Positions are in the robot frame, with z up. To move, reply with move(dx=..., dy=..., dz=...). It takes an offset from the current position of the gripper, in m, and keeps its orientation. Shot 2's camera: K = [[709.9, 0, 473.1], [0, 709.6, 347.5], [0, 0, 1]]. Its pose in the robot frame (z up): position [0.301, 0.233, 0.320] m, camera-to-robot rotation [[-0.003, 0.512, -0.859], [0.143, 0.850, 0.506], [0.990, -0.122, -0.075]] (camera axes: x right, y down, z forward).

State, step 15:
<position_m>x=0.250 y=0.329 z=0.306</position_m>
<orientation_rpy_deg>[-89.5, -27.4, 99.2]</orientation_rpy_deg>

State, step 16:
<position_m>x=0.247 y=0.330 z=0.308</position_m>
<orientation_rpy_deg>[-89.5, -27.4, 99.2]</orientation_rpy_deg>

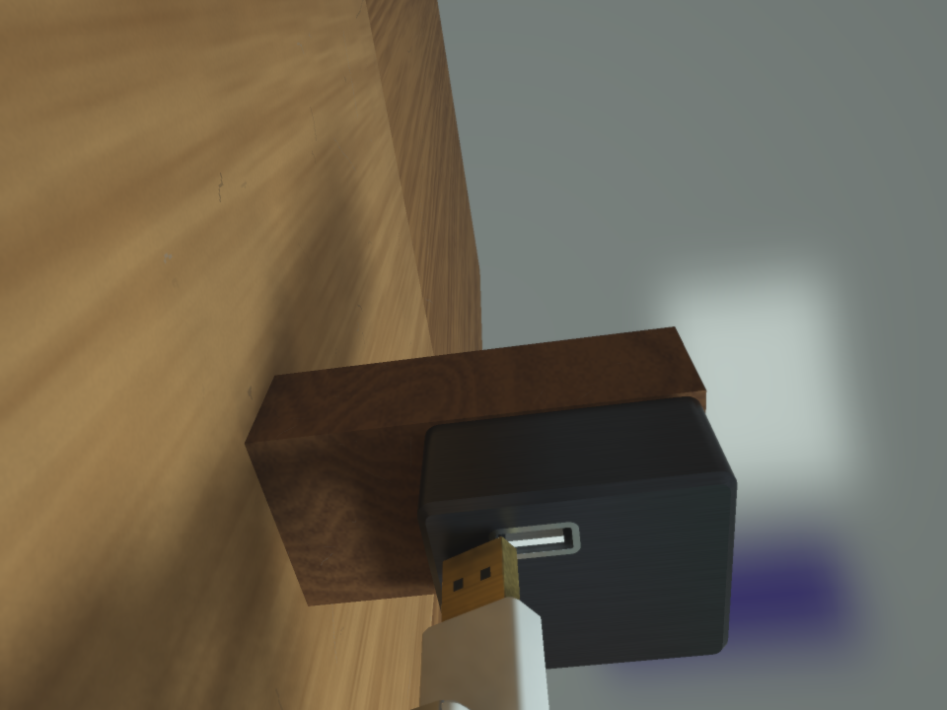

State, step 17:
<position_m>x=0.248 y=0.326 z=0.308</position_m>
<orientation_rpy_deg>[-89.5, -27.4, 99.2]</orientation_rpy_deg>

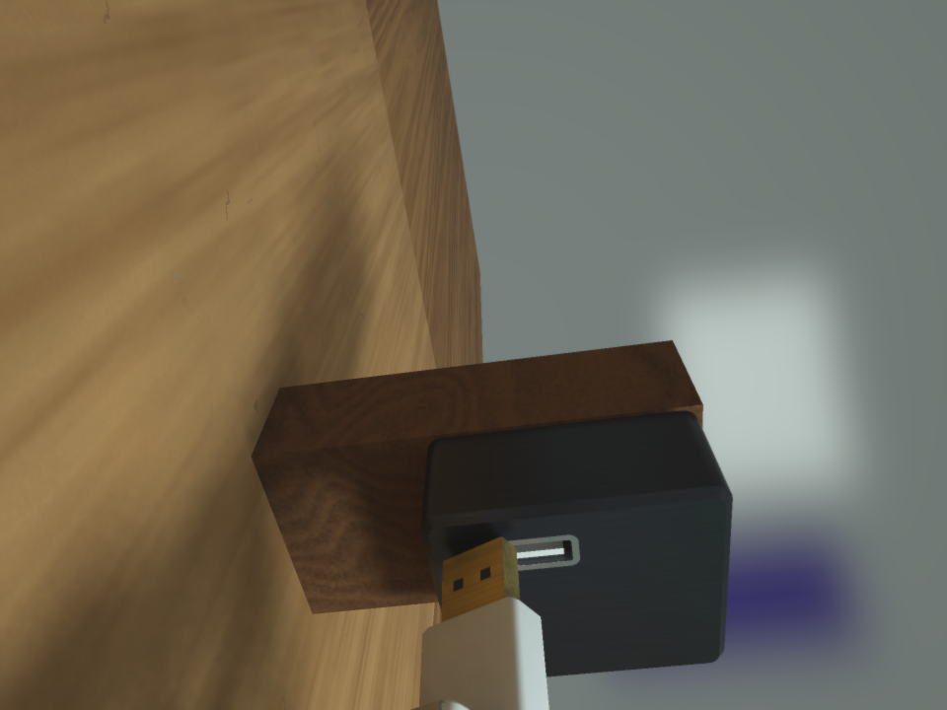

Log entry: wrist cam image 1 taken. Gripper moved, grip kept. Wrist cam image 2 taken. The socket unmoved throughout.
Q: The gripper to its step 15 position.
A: move(dx=0.002, dy=0.003, dz=-0.002)
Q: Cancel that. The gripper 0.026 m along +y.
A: move(dx=0.000, dy=0.026, dz=0.000)
